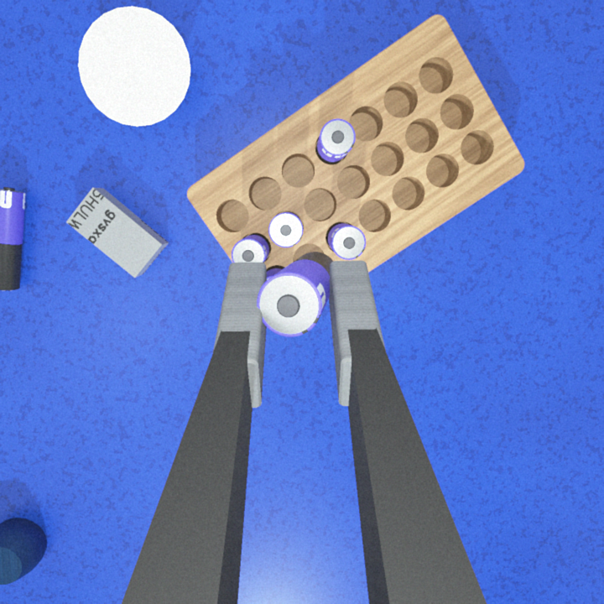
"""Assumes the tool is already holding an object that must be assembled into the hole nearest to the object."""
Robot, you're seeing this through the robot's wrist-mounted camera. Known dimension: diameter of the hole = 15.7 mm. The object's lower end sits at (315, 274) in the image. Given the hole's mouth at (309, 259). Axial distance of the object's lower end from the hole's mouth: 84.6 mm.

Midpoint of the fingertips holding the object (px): (298, 283)
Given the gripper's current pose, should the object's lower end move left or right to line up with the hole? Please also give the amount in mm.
Right, 0.1 mm
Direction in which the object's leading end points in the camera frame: [0.14, -0.19, 0.97]
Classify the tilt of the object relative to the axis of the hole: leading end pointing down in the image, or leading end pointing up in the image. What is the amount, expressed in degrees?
0°
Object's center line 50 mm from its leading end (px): (288, 305)
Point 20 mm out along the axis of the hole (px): (310, 264)
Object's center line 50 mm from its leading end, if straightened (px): (323, 305)
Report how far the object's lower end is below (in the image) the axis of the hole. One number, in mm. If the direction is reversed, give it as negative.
-4.3
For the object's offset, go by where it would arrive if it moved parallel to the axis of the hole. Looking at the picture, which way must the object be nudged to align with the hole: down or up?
Down
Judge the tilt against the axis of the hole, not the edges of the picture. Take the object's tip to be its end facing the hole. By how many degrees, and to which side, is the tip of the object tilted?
9° to the right
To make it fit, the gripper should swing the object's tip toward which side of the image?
Left
